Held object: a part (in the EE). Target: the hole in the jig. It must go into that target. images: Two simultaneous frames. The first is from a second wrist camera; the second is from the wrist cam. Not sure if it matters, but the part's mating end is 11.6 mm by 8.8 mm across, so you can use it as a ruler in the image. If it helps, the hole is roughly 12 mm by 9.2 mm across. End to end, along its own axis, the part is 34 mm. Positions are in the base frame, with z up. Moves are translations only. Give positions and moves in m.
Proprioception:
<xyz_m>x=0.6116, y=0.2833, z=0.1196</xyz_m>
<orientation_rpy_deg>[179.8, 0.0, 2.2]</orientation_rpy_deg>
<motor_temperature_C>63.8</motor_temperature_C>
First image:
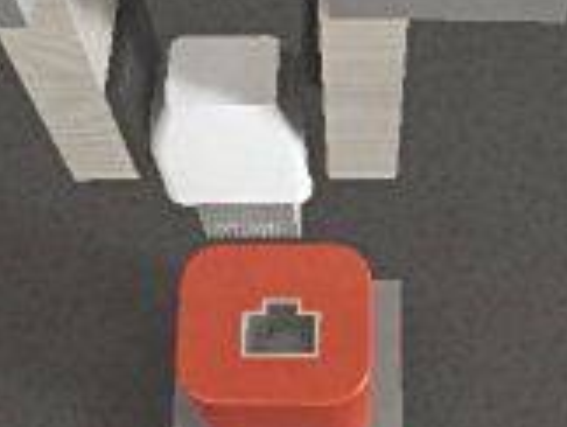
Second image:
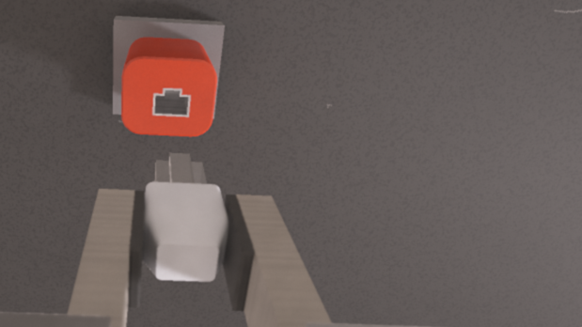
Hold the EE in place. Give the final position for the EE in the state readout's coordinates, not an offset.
x=0.6116, y=0.2833, z=0.1196
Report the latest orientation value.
[179.8, 0.0, 2.2]
